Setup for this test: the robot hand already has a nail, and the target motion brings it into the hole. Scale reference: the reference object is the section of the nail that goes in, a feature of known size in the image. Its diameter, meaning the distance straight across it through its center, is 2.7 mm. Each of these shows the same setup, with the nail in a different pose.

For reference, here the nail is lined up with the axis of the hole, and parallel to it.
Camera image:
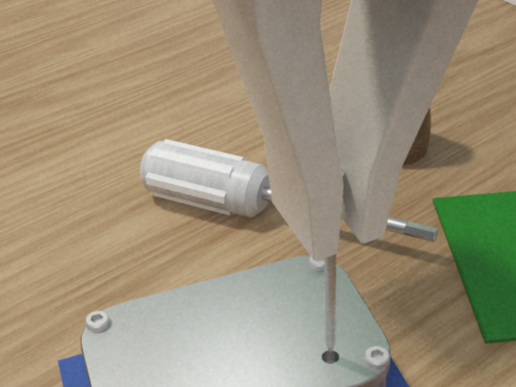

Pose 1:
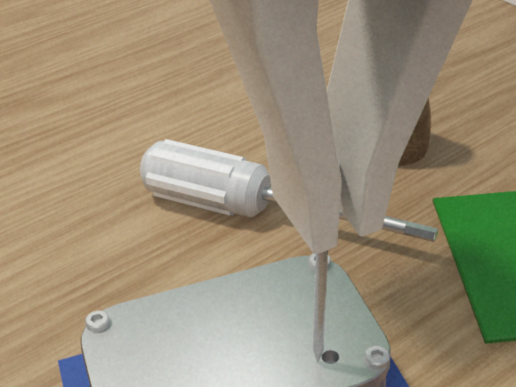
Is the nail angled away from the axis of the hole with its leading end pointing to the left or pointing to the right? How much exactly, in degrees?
2.4° left
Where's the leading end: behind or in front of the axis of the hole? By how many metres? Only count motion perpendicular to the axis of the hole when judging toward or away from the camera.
0.002 m in front
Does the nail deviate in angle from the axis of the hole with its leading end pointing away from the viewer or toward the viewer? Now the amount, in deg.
7.4° toward
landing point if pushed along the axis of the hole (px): (317, 362)
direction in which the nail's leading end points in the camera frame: [-0.02, 0.84, 0.54]

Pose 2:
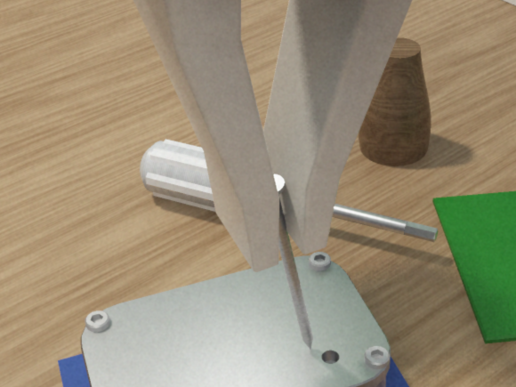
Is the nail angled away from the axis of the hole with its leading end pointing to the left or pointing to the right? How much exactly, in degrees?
7.8° right
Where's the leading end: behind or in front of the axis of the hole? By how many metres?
0.003 m behind
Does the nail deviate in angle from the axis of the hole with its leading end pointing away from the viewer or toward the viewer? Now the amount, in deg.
4.3° away
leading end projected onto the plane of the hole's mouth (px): (310, 349)
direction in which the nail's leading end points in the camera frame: [0.16, 0.70, 0.69]

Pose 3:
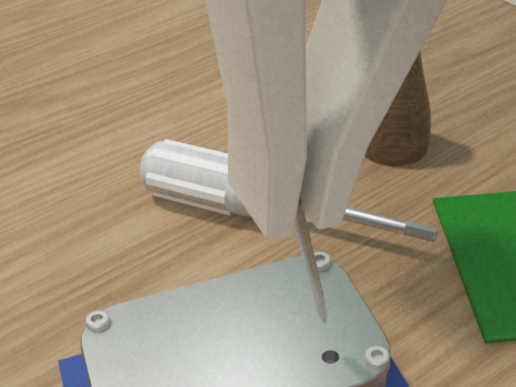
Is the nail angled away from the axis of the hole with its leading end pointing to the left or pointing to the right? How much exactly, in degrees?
8.1° right
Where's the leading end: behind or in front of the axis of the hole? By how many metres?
0.002 m behind
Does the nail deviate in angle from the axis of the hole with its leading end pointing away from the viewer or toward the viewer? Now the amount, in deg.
7.6° away
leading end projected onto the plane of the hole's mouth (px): (325, 349)
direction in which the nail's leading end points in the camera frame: [0.17, 0.66, 0.73]

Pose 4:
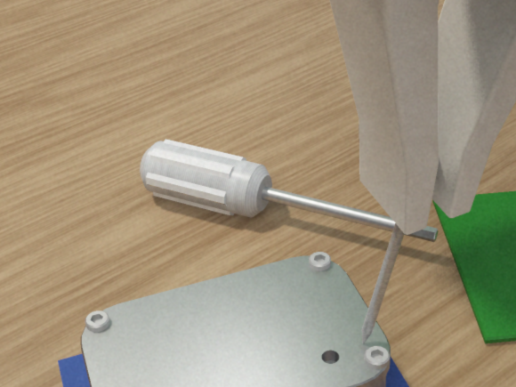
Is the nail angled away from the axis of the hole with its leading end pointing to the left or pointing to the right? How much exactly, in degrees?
12.9° left
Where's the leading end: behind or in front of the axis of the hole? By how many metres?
0.005 m behind
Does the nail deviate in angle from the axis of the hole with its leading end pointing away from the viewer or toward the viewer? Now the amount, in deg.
9.1° toward
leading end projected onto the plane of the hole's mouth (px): (363, 343)
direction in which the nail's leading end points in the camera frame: [-0.21, 0.83, 0.52]

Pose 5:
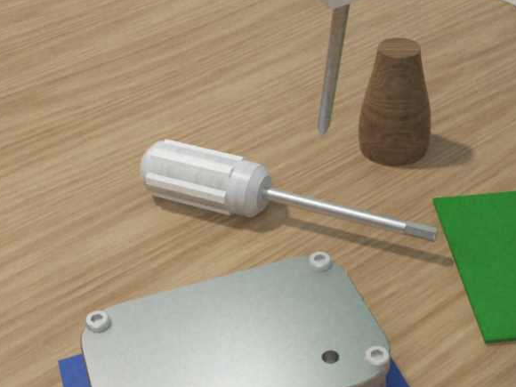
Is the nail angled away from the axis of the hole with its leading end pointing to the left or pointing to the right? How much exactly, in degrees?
6.2° left
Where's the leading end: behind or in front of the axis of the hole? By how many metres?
0.003 m behind
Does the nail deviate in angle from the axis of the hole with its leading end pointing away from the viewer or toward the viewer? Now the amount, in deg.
16.2° away
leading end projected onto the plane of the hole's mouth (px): (323, 348)
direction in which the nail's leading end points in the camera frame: [-0.08, 0.55, 0.83]

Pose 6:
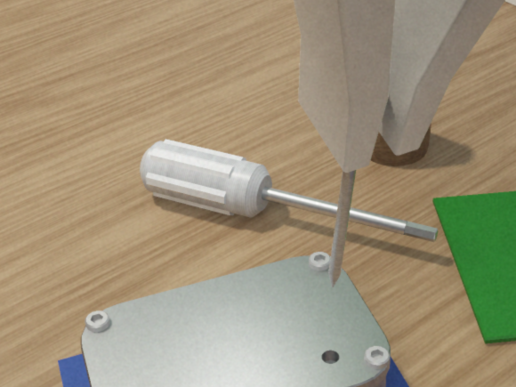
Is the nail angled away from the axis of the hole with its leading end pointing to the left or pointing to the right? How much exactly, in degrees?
6.1° left
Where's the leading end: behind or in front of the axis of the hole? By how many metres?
0.001 m in front
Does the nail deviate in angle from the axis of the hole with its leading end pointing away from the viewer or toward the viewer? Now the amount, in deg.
1.8° toward
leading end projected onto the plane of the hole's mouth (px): (332, 359)
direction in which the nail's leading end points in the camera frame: [-0.08, 0.78, 0.62]

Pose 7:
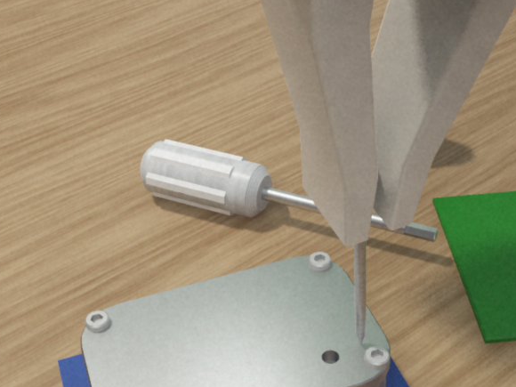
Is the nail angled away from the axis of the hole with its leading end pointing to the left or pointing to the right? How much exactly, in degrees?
1.6° right
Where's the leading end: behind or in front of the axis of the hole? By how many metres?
0.004 m behind
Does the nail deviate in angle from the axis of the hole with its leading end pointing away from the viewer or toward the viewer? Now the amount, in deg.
3.0° toward
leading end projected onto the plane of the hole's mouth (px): (360, 344)
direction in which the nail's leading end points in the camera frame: [0.05, 0.79, 0.60]
